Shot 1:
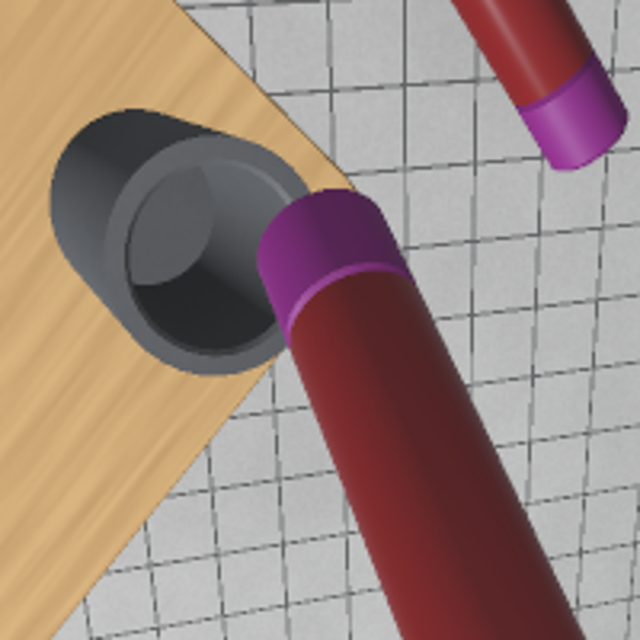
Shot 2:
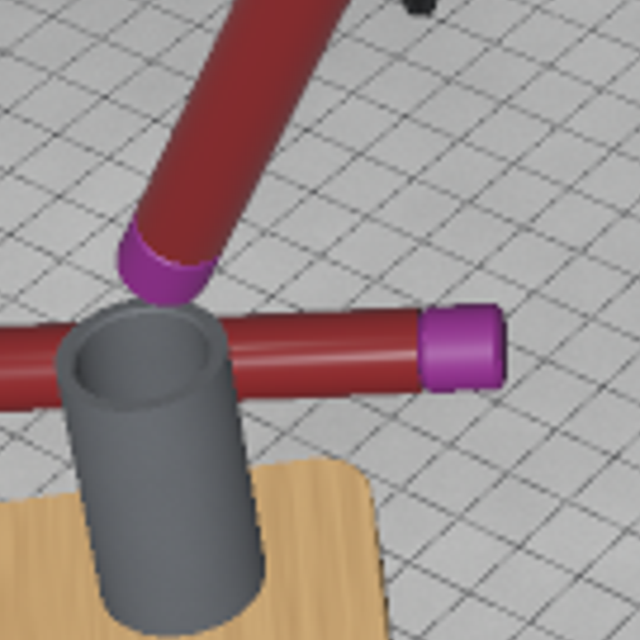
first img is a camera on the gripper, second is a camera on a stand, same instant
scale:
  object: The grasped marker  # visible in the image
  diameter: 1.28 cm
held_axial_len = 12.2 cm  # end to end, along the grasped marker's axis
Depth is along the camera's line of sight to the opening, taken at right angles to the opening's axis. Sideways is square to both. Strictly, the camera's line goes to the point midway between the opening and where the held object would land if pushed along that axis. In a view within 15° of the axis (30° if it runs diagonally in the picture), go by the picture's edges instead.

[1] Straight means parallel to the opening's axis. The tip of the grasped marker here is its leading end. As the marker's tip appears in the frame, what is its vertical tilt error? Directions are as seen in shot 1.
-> Tip tilted up

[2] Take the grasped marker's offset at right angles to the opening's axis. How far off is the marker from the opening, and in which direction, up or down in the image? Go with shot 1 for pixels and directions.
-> 6.3 mm up

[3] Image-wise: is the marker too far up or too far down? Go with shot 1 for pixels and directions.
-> Too far up

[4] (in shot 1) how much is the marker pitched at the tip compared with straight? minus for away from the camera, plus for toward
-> +16°

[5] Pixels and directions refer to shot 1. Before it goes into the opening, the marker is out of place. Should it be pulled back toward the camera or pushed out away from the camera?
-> Pulled back
